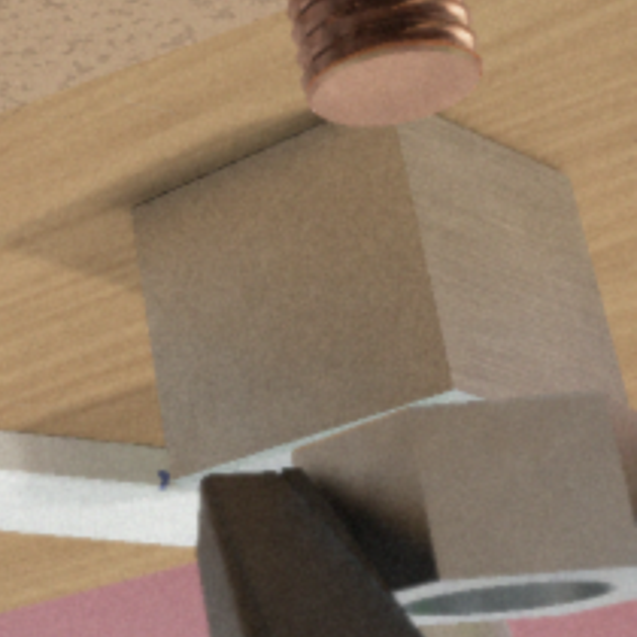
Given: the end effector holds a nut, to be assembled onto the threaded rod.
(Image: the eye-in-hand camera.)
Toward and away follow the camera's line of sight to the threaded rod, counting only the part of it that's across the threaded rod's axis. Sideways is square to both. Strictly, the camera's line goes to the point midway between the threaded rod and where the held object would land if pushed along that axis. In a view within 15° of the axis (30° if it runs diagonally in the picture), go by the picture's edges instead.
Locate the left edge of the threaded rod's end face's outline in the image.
(308, 107)
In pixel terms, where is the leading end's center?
(471, 433)
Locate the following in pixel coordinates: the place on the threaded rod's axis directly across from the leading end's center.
(470, 433)
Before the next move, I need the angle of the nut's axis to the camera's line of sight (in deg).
78.7°
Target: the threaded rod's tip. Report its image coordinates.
(394, 90)
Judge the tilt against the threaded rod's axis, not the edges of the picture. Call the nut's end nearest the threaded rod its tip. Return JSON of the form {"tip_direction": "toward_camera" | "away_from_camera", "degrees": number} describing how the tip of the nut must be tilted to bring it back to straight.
{"tip_direction": "away_from_camera", "degrees": 5.3}
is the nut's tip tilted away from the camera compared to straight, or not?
no
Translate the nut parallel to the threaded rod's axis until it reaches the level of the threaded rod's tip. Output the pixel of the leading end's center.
(394, 90)
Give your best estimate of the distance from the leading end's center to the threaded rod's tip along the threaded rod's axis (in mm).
20.3 mm
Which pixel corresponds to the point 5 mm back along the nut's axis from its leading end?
(491, 529)
